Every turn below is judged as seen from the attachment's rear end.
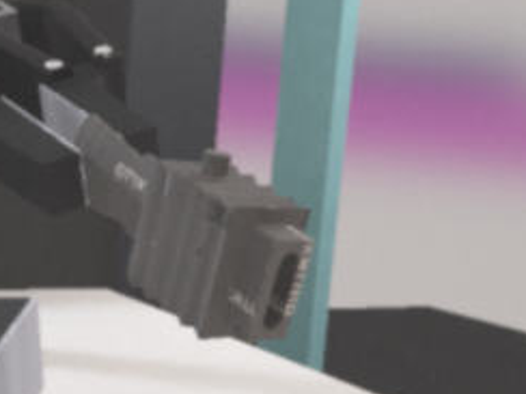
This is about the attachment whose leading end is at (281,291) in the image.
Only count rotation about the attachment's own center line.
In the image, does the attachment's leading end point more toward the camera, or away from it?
Toward

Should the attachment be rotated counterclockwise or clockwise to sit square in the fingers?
Clockwise
